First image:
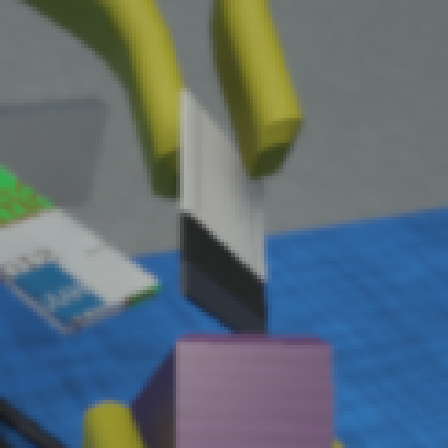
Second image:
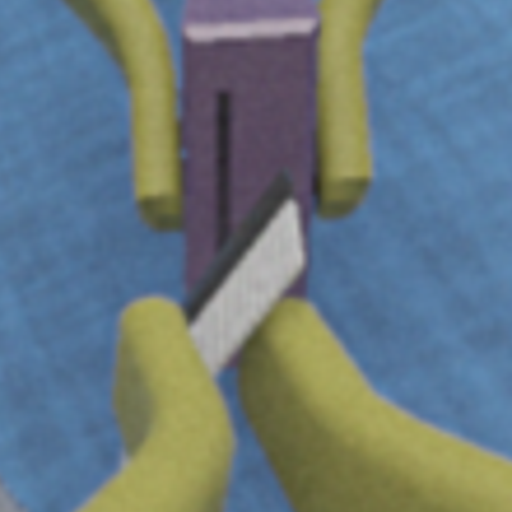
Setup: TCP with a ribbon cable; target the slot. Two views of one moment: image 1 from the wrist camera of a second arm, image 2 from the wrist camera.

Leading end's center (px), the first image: [228, 327]
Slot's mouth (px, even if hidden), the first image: [223, 382]
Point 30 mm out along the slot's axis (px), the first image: [221, 150]
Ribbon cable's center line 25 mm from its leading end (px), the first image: [227, 142]
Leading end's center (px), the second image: [208, 272]
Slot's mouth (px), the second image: [223, 217]
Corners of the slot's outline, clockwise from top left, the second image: [217, 94], [231, 93], [228, 328], [216, 328]
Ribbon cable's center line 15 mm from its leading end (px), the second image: [206, 333]
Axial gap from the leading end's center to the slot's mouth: 8.0 mm
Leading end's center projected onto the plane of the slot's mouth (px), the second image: [209, 244]
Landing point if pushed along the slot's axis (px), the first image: [229, 388]

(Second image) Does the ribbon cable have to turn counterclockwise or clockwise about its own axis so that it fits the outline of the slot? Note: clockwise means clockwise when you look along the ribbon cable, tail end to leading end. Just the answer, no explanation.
Counterclockwise

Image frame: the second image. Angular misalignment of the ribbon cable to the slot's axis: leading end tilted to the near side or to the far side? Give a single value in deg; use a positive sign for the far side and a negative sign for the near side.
0

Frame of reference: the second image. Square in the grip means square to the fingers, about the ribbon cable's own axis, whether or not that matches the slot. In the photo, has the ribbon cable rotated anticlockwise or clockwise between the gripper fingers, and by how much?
It has rotated 26° clockwise between the fingers.

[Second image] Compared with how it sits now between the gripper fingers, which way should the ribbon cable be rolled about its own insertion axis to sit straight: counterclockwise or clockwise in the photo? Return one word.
counterclockwise

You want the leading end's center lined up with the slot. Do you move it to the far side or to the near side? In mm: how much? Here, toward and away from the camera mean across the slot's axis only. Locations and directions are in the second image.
Near side, 3.5 mm

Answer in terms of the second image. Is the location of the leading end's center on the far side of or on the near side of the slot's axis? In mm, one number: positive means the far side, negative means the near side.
3.5
